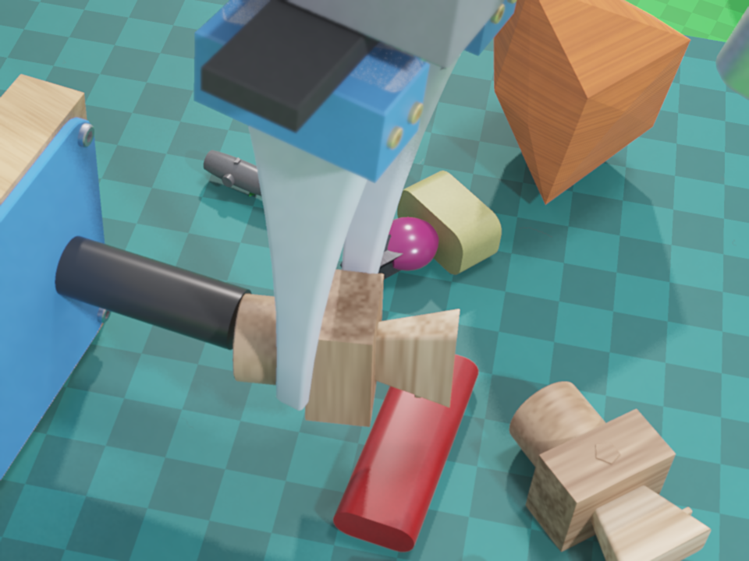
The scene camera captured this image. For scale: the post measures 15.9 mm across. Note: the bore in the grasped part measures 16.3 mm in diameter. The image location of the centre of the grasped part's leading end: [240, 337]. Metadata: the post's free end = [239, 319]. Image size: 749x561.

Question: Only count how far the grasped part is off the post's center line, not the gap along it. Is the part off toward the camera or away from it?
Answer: toward
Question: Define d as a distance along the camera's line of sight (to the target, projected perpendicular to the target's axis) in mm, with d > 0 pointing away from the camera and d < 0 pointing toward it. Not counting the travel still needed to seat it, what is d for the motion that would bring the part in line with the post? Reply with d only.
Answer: 3.1
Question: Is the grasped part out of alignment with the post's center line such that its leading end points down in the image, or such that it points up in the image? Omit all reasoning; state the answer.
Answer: down
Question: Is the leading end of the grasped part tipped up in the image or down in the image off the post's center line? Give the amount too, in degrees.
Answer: 11.9° down
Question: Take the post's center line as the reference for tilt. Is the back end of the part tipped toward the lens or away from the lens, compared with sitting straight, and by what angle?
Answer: Away from the lens, 5.6°
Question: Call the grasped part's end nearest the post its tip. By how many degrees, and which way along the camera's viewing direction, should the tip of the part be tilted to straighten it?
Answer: 5.6° away from the camera
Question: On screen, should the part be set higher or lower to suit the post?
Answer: higher
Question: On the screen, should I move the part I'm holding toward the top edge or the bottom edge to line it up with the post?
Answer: top
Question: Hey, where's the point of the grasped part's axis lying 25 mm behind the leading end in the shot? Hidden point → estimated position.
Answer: [341, 347]
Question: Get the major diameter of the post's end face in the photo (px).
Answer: 64
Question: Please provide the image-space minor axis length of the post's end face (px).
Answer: 16
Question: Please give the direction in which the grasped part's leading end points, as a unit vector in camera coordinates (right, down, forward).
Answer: [-0.99, -0.10, 0.06]
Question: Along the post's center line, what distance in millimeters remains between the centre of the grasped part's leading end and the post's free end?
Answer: 2.5 mm
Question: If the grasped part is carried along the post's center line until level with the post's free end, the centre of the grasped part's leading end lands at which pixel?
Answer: [231, 334]
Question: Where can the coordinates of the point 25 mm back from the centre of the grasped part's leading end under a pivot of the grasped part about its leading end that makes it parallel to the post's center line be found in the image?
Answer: [336, 368]
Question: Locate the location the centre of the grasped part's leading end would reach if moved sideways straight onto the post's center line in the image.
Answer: [248, 322]
